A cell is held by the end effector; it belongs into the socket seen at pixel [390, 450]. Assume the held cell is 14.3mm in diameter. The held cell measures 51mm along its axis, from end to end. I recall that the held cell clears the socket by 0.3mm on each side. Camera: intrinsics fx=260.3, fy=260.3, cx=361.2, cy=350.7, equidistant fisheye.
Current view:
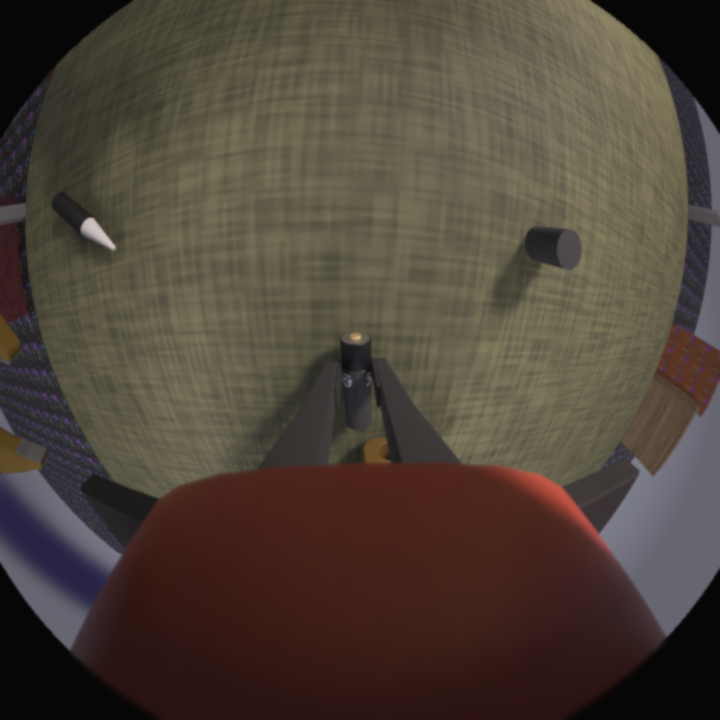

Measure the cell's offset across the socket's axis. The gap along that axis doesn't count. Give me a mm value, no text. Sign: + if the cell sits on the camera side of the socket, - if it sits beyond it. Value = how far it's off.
2.5
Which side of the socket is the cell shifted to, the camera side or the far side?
The camera side, 2.5 mm.
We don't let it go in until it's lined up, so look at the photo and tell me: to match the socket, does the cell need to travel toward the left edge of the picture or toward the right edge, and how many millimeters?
Toward the right edge, 18.7 mm
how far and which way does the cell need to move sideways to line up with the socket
18.7 mm right
